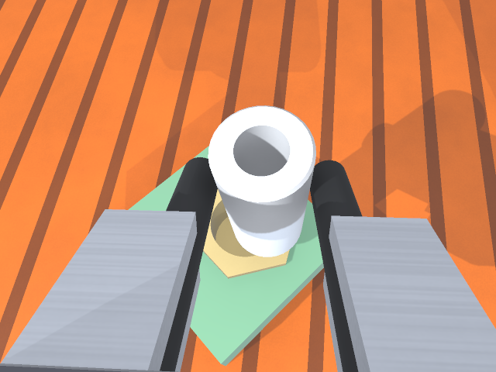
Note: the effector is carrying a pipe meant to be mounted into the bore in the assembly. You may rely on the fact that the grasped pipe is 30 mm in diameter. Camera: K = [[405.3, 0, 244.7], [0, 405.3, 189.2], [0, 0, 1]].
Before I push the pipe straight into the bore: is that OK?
No. Swing the pipe's back end 3 deg right and 4 deg farther from the camera, pivoting on its tip. Move the pipe 10 mm left and 4 mm farther from the camera. Then push it straight in.
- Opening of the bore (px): (245, 222)
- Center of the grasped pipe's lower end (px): (267, 222)
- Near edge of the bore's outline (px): (245, 256)
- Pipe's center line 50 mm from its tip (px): (263, 177)
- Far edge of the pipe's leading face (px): (266, 190)
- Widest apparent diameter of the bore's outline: 70 px
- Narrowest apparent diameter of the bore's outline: 65 px
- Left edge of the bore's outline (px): (210, 223)
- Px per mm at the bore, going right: 2.2
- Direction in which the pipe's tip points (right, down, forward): [0.07, 0.37, 0.93]
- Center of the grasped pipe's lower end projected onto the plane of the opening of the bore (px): (266, 231)
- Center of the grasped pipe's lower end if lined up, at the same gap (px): (244, 214)
